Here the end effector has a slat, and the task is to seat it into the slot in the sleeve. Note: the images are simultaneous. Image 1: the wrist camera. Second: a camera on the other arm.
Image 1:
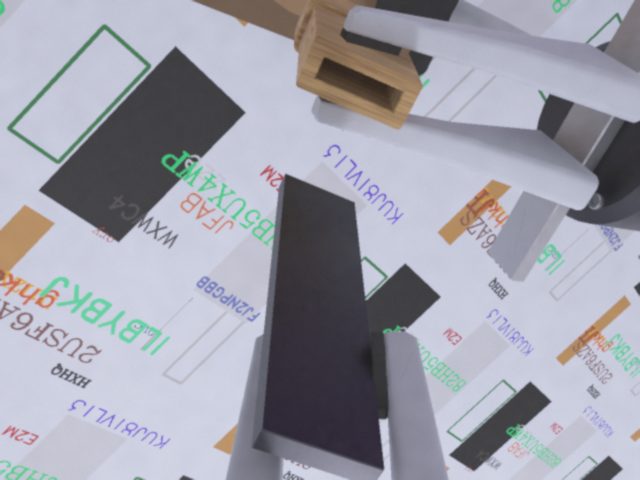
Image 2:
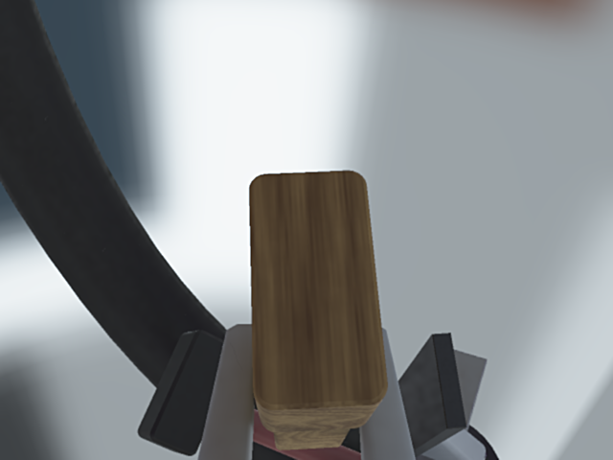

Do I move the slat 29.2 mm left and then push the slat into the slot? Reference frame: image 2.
Yes. It's already straight, so go ahead.
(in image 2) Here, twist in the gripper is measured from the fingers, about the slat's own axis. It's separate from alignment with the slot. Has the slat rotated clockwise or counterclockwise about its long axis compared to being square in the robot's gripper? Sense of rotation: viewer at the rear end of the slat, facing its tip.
Clockwise
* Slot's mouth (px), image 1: (359,85)
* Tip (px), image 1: (317,194)
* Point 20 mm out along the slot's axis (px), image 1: (364,113)
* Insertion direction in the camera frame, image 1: [-0.01, -0.49, 0.87]
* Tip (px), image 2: (449,379)
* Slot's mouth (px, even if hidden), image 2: (304,375)
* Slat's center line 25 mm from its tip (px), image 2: (426,401)
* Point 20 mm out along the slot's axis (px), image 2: (303,394)
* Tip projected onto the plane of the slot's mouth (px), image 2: (451,377)
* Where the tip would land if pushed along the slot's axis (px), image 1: (317,190)
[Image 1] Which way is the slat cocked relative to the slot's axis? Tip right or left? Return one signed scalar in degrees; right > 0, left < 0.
0
